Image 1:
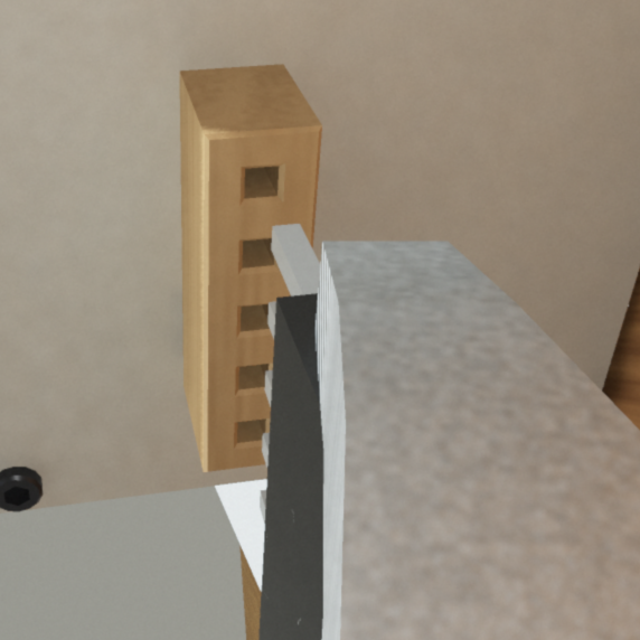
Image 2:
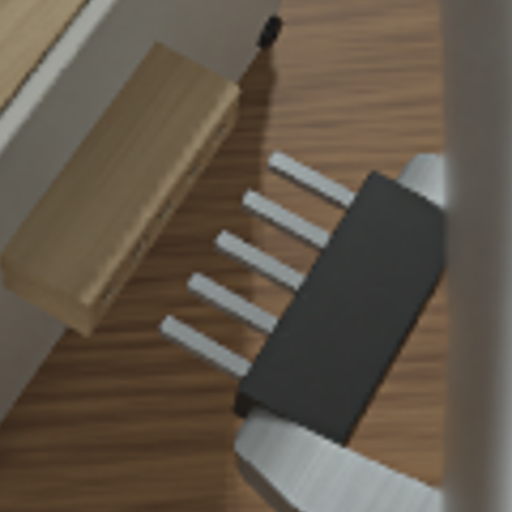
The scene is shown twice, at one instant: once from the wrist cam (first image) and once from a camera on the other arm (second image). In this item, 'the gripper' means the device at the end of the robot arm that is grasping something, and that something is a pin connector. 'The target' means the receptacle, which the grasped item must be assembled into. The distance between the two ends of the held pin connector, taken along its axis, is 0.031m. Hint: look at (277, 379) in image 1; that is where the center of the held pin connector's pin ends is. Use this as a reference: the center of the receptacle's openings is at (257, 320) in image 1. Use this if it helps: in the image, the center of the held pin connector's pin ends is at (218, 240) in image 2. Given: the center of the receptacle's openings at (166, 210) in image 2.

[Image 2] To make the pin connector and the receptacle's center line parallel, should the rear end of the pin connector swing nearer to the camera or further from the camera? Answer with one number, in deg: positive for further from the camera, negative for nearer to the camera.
0
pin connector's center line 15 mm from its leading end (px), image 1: (320, 498)
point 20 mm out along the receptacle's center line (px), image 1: (307, 461)
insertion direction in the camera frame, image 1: [-0.17, -0.53, 0.83]
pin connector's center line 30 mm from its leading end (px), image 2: (398, 341)
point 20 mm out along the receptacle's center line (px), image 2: (283, 276)
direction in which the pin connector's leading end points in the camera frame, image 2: [-0.85, -0.44, 0.27]
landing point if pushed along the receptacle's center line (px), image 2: (166, 210)
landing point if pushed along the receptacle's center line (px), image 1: (256, 321)
